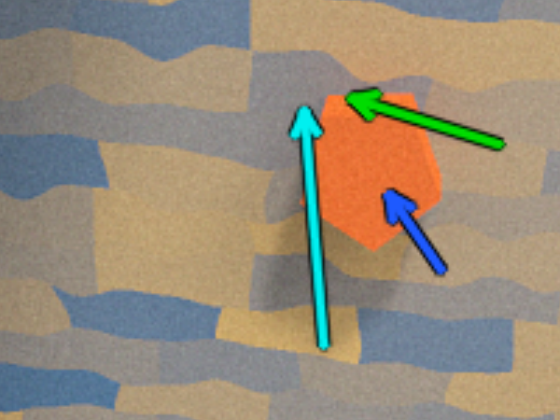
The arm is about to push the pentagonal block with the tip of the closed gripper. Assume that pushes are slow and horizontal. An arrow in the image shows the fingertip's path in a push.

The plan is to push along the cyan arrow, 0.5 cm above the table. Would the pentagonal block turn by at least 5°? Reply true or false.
true

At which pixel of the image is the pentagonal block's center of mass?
[371, 166]

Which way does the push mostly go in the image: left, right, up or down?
up

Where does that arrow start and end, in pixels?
From [323, 345] to [304, 111]
